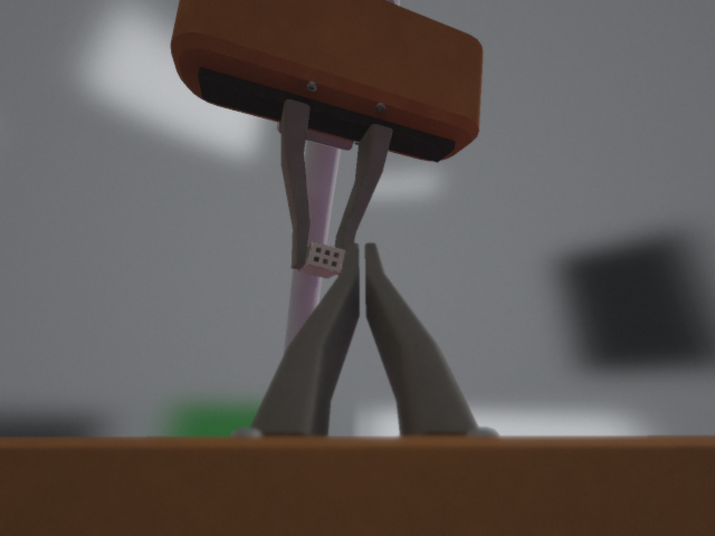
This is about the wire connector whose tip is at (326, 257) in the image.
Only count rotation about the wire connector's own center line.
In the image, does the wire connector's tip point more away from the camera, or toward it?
toward
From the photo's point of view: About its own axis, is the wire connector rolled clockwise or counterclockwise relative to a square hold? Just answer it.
clockwise
